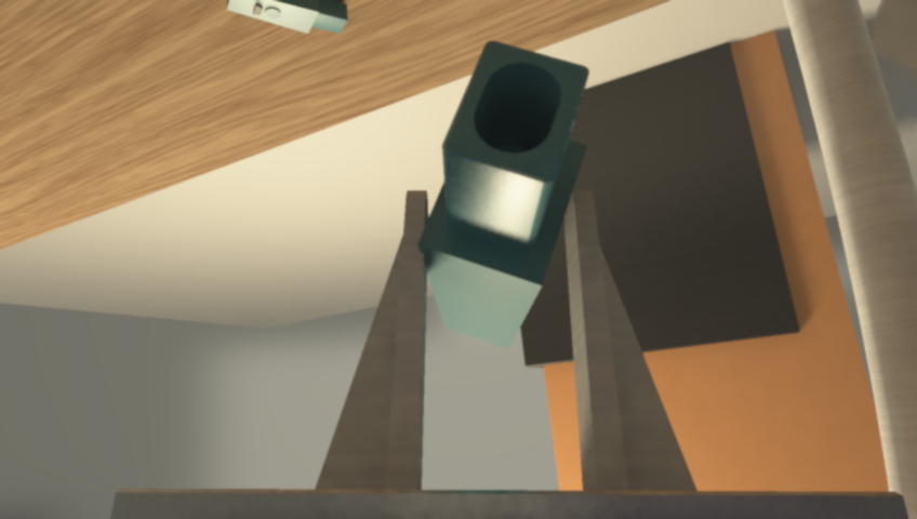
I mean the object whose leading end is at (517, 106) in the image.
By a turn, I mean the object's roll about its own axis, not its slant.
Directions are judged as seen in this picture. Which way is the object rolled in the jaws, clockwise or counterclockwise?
clockwise
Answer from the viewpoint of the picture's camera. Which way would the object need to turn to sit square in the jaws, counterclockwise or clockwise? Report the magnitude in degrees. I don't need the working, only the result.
counterclockwise, 20°
